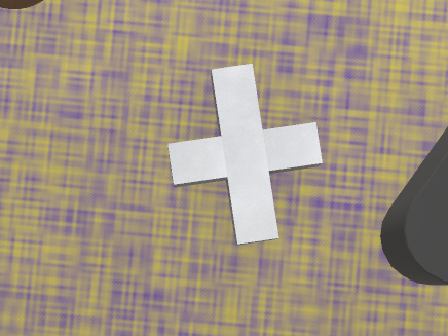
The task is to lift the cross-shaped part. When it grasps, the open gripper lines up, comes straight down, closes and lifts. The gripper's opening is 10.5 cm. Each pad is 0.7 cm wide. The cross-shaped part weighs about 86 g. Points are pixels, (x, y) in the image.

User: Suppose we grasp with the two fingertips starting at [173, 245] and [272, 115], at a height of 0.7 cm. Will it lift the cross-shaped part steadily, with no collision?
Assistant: Yes.
